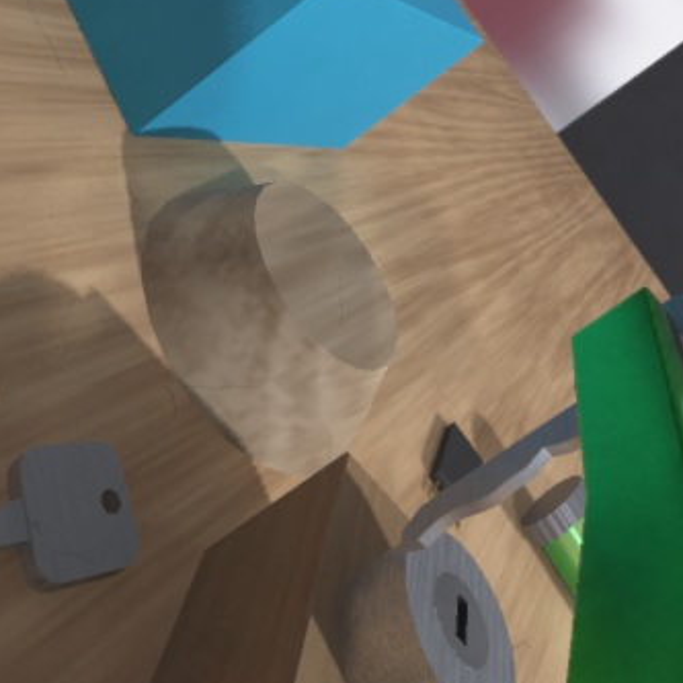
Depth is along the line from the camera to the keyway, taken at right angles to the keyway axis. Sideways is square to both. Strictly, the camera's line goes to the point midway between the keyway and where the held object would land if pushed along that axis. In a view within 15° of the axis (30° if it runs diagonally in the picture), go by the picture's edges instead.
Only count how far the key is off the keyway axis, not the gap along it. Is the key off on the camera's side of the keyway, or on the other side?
the camera's side
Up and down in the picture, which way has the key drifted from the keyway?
Up
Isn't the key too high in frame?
Yes
